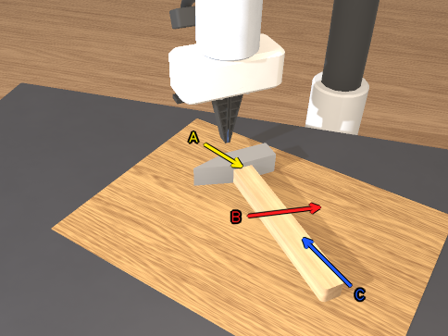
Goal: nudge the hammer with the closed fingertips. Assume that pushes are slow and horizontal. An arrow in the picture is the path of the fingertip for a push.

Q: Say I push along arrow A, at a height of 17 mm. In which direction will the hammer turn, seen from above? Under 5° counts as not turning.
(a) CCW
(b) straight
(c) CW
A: b
